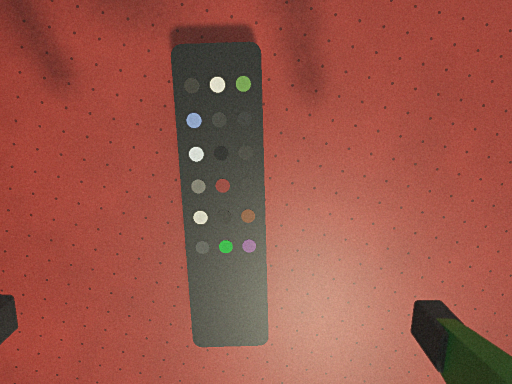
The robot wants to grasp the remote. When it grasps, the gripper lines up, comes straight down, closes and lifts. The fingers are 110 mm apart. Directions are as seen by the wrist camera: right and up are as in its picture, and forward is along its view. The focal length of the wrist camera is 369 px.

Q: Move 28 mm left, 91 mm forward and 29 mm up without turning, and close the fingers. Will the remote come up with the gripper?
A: Yes

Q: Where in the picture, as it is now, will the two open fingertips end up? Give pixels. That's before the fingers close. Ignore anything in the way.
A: (75, 200) and (285, 203)

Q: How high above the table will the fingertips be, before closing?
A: 7 mm

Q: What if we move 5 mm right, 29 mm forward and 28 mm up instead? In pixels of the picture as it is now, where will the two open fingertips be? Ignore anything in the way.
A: (85, 205) and (392, 210)

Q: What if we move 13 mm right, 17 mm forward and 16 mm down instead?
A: (90, 343) and (430, 347)
